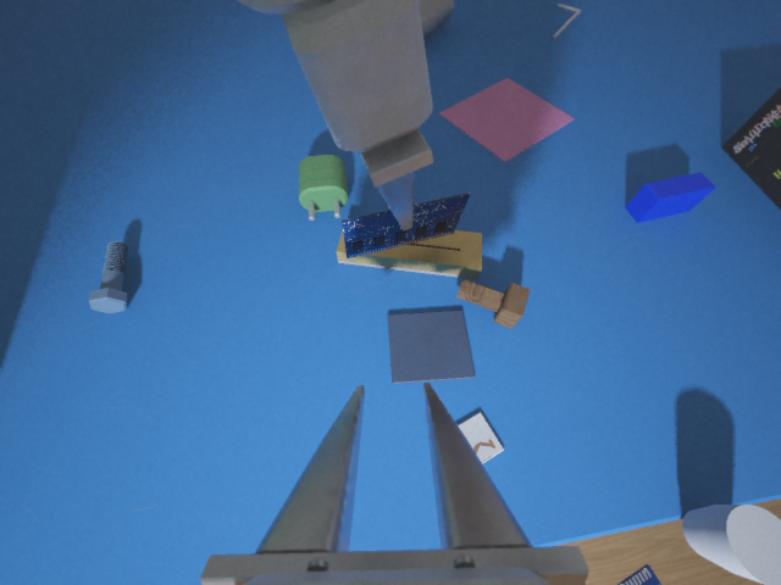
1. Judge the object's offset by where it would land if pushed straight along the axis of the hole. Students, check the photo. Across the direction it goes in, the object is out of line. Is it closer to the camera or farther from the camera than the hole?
Closer
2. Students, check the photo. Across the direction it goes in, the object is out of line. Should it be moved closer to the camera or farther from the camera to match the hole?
Farther
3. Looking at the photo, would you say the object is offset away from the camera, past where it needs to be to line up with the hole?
No
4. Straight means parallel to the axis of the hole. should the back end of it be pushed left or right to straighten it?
left
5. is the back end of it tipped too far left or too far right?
right
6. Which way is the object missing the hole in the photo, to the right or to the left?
It's missing it to the left.
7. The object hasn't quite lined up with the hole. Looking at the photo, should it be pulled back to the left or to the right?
It should be pulled back to the right.
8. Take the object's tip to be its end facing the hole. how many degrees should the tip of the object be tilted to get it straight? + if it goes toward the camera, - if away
+11°
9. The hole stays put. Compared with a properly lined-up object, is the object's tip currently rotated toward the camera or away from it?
The tip is rotated 11° away from the camera.
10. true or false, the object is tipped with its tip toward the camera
false
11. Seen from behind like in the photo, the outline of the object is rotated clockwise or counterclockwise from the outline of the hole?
counterclockwise
